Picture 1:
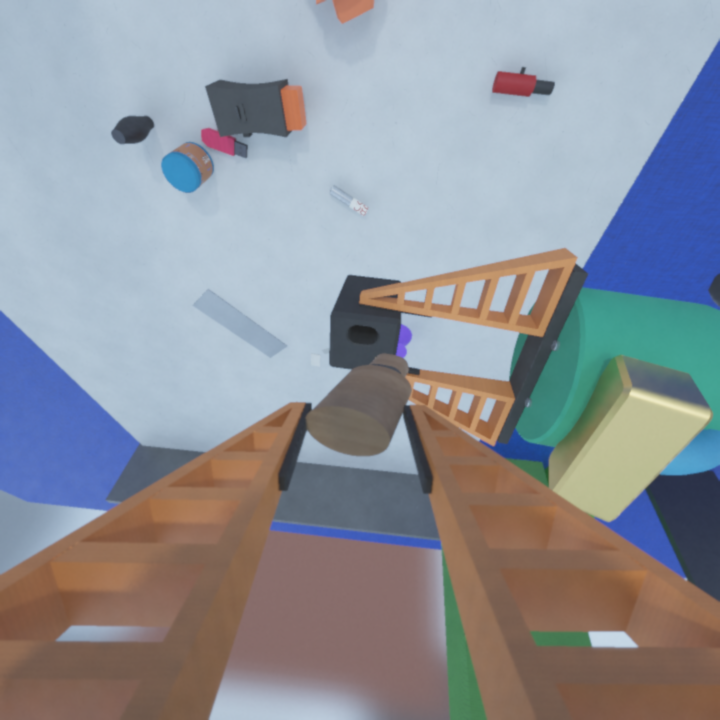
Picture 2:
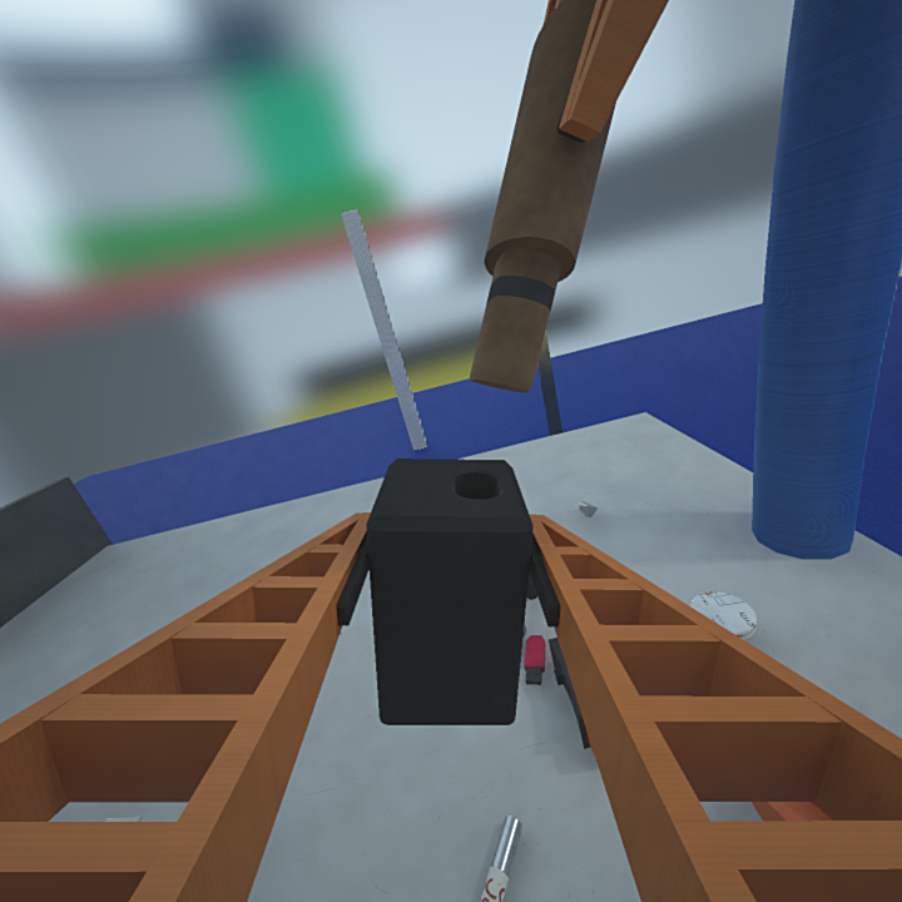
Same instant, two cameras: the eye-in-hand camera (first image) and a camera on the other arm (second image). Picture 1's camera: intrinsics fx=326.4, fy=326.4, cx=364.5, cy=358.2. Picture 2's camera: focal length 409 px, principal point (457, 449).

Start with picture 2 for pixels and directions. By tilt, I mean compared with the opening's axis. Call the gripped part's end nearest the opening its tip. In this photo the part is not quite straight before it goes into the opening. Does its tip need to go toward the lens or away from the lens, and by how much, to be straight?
Away from the lens, 15°

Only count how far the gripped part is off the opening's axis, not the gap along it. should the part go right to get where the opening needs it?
no

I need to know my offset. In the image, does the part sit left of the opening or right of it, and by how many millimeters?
Right of it, 3.5 mm

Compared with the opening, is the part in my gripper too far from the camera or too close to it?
It's too close to the camera.

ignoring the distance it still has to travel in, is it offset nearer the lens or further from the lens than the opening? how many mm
nearer the lens, 14.4 mm

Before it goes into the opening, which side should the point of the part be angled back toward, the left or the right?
It should be angled back toward the right.
